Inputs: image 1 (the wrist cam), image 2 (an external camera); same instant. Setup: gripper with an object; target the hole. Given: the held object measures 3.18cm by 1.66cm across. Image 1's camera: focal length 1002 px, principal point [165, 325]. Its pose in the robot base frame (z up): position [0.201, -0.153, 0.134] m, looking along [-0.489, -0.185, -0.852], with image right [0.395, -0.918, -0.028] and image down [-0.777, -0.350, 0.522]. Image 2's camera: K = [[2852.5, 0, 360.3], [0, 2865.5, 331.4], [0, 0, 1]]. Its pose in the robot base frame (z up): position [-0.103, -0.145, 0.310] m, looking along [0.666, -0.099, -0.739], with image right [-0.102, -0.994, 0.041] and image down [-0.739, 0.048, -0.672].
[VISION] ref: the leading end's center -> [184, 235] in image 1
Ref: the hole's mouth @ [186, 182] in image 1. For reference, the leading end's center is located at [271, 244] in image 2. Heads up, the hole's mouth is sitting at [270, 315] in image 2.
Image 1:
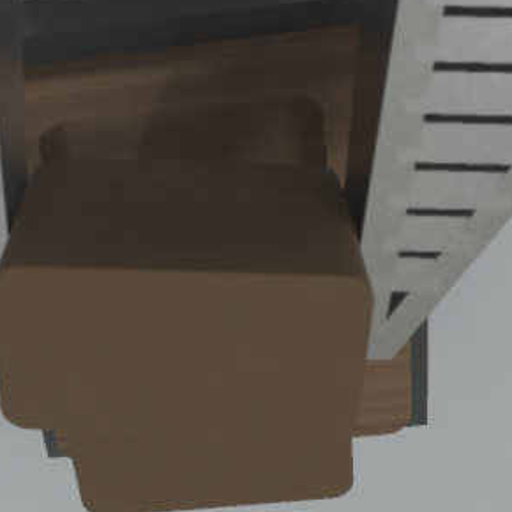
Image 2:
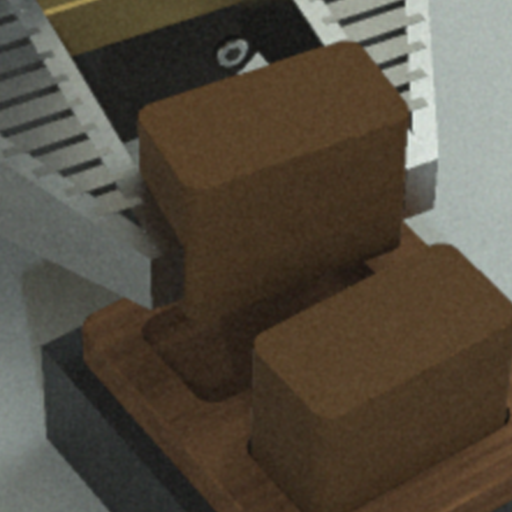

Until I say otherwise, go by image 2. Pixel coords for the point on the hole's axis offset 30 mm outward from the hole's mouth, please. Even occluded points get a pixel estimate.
[274, 156]
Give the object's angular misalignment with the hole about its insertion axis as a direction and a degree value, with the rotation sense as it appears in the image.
clockwise 8 deg
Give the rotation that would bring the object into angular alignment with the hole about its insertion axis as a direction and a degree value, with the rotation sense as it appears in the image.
anticlockwise 8 deg
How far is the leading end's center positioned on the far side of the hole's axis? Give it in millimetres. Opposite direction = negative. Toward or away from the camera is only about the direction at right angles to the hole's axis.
0
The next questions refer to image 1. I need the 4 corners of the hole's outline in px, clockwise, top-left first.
[34, 127], [323, 92], [330, 235], [62, 264]
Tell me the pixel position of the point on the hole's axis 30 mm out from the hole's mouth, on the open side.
[182, 313]
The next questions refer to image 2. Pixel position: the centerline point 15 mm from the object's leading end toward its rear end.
[273, 161]
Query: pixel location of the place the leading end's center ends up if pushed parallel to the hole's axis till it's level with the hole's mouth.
[270, 315]
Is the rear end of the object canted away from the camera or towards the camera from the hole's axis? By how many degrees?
0 degrees
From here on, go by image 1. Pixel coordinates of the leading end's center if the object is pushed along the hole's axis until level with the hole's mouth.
[185, 182]
